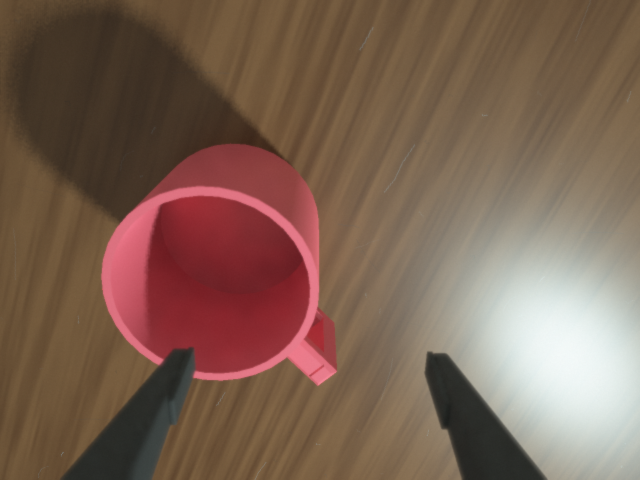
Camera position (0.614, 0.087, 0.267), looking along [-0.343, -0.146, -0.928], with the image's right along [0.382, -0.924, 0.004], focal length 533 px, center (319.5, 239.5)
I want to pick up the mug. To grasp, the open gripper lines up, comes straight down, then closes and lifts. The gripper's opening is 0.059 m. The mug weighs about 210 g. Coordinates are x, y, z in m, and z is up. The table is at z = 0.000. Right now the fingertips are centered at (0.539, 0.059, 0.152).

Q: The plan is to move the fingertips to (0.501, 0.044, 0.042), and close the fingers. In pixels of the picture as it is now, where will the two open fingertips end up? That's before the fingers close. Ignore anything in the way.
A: (250, 296) and (374, 299)

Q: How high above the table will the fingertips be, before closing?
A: 0.042 m

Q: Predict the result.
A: It's held firmly, and lifts cleanly.

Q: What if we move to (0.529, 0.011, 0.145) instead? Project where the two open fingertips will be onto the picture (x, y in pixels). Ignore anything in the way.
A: (348, 424) and (552, 427)

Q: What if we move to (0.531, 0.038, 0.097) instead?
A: (274, 306) and (436, 310)

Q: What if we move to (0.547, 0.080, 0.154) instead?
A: (119, 310) and (364, 315)
